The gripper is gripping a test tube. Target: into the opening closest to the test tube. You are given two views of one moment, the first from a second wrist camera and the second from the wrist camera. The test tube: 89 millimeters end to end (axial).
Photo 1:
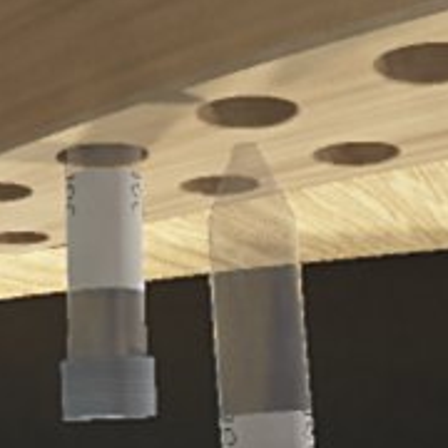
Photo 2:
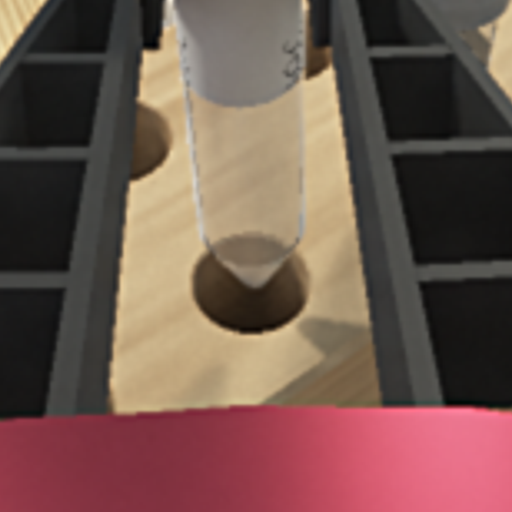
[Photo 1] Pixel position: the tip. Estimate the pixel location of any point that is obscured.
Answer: [245, 144]
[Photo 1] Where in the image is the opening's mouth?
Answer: [247, 113]
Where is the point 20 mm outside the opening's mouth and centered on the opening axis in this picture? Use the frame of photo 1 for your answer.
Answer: [251, 228]
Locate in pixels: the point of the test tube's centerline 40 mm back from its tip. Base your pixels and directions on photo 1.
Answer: [263, 387]
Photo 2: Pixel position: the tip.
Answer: [255, 276]
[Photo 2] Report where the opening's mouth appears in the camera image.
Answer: [251, 282]
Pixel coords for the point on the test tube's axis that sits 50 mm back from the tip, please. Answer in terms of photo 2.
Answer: [239, 25]
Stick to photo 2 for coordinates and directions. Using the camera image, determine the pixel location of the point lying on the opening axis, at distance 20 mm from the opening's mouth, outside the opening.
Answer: [250, 200]
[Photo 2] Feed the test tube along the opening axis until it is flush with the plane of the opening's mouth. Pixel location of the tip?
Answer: [255, 301]
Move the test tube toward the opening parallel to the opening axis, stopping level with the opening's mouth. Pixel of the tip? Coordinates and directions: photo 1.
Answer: [244, 107]
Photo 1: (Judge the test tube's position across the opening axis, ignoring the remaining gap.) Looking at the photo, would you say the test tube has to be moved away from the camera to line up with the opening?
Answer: Yes
